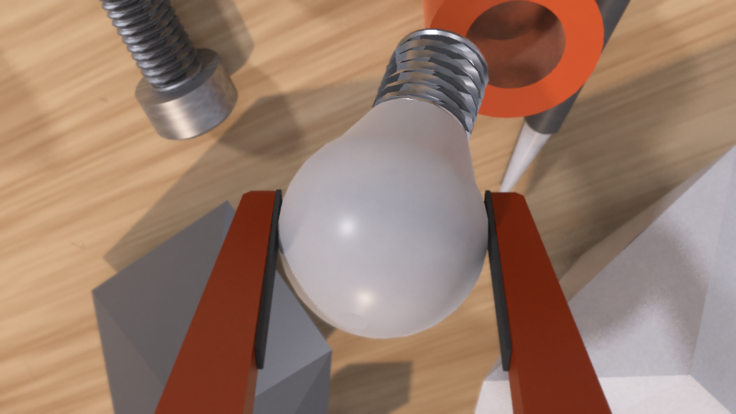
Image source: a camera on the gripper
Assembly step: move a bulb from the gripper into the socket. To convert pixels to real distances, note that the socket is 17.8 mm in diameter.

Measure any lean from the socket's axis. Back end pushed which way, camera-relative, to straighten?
Toward the camera.
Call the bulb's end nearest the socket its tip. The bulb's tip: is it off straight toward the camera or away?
Toward, by 10°.
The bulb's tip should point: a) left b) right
a
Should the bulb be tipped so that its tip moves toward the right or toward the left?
Its tip should move toward the left.
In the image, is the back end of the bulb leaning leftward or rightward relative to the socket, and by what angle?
Leftward, 18°
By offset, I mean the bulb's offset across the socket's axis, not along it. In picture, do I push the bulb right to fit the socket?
Yes
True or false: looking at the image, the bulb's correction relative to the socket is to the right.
True
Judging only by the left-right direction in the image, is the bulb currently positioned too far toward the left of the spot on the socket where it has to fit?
Yes
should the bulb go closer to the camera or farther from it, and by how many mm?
farther from the camera, 3 mm
